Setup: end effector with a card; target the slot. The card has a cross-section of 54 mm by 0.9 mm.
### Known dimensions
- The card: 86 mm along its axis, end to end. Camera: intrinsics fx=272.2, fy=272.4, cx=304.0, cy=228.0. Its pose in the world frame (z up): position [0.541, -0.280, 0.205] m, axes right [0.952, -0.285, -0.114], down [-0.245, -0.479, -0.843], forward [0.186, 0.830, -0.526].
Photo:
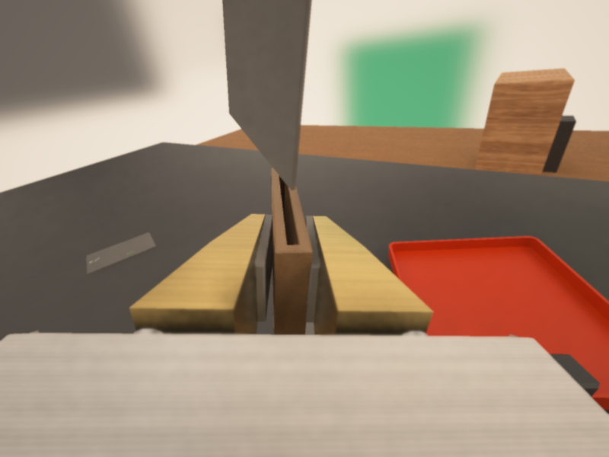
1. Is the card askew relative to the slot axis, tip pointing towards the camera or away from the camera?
away
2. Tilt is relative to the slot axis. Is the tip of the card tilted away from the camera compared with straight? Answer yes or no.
yes
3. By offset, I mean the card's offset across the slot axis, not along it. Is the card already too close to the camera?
Yes
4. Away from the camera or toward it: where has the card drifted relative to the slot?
Toward it
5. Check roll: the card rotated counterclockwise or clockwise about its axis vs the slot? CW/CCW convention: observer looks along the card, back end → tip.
counterclockwise
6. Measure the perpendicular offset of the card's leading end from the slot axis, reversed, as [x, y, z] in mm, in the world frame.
[10.0, 4.2, -1.8]
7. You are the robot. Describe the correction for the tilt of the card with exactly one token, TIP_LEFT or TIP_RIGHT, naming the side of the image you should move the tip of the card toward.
TIP_RIGHT
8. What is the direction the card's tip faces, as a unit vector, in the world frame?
[-0.18, 0.13, -0.97]
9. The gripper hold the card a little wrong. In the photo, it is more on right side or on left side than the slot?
Left side
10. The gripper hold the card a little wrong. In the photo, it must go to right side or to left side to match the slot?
Right side
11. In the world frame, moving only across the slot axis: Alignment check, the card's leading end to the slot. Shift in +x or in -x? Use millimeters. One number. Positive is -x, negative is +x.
-10.0
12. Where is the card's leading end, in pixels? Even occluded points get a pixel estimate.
[253, 141]
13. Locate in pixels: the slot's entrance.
[285, 196]
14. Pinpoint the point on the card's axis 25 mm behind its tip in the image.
[251, 21]
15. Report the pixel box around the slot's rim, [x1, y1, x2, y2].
[278, 169, 299, 244]
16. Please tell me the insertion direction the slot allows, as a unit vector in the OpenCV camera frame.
[-0.06, 0.87, 0.48]
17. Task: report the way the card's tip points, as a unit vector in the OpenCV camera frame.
[-0.10, 0.81, 0.58]
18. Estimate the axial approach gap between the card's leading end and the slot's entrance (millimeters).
17.6 mm
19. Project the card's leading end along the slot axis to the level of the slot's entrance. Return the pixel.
[255, 204]
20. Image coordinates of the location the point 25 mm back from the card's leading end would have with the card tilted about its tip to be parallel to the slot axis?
[249, 22]
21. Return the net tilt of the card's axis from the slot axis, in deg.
7°
